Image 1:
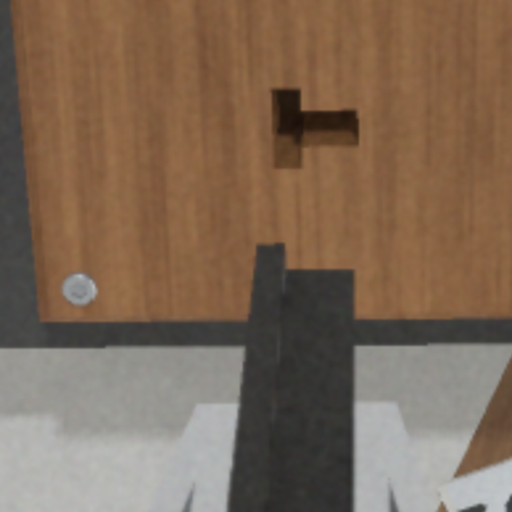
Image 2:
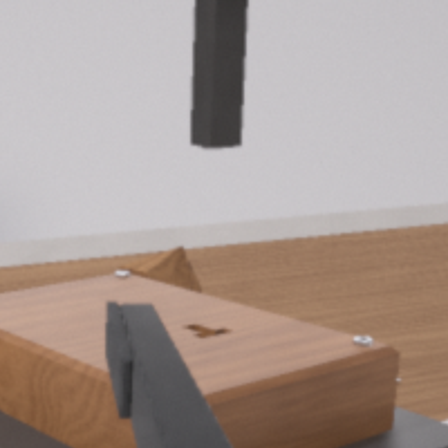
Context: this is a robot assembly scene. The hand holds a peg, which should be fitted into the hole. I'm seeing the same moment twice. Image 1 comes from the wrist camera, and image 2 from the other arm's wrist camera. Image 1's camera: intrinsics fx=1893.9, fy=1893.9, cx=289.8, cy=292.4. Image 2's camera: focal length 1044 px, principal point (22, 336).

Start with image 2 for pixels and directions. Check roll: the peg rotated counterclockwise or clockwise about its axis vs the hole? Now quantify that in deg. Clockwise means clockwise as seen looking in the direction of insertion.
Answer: 0°

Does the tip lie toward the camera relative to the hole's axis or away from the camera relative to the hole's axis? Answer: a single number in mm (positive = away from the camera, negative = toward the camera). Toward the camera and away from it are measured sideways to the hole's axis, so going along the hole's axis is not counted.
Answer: 0.2

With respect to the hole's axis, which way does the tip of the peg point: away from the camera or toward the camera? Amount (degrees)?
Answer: 0°

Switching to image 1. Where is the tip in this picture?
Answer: (306, 285)

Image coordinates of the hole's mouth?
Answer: (315, 128)

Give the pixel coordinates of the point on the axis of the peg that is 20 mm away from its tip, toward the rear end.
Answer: (301, 387)

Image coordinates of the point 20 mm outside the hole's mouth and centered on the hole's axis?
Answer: (311, 197)

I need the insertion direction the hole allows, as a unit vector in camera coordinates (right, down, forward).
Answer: [0.03, -0.43, 0.90]

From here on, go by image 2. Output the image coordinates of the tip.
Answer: (210, 146)

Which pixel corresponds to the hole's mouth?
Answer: (202, 330)

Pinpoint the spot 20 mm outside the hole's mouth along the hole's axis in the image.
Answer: (206, 242)

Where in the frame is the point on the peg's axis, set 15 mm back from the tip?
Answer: (213, 74)

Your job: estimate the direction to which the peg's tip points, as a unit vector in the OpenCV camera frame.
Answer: [0.01, 0.96, 0.28]

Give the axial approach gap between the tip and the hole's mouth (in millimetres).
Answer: 40.9 mm

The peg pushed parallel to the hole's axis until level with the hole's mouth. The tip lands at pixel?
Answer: (203, 329)

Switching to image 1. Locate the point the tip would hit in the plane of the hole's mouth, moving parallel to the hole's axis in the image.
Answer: (315, 131)
